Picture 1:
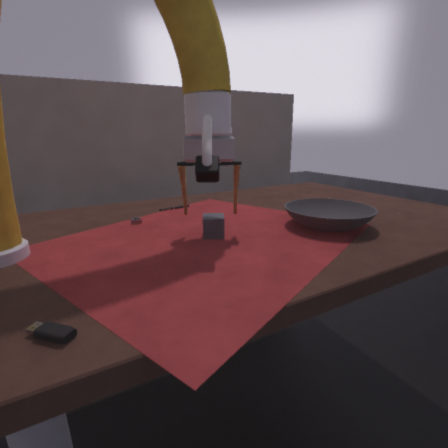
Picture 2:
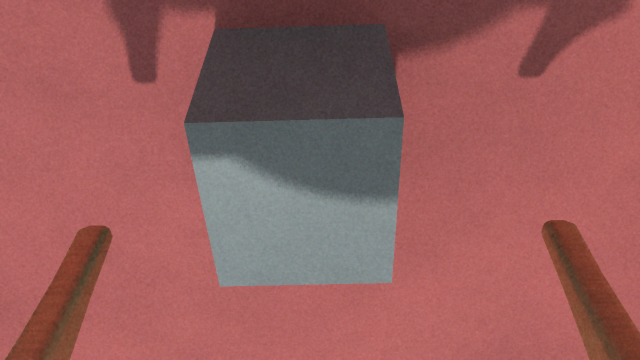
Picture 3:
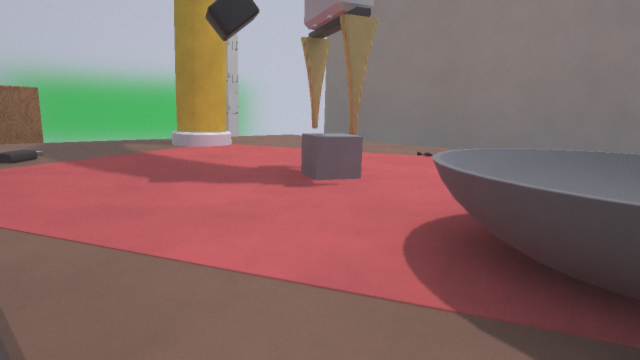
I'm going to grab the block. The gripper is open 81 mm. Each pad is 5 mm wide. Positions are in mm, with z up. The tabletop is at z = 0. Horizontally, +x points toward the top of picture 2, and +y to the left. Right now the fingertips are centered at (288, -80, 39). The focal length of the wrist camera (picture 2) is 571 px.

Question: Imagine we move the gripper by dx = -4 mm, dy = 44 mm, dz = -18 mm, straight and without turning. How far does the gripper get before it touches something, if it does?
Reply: About 30 mm
